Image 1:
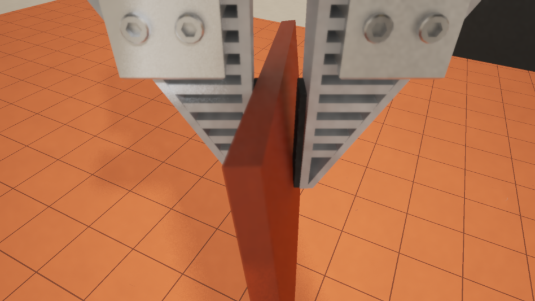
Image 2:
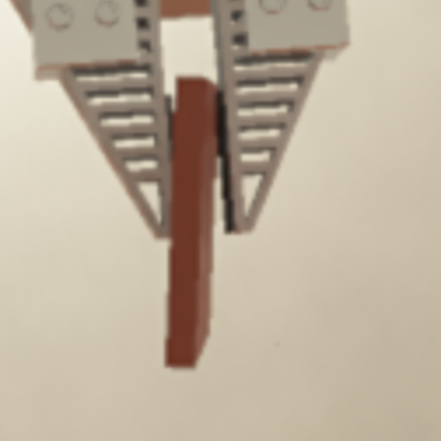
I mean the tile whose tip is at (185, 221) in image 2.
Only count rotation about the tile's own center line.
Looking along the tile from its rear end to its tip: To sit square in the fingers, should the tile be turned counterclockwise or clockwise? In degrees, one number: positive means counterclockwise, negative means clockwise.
-7
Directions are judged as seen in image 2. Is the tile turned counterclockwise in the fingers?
No
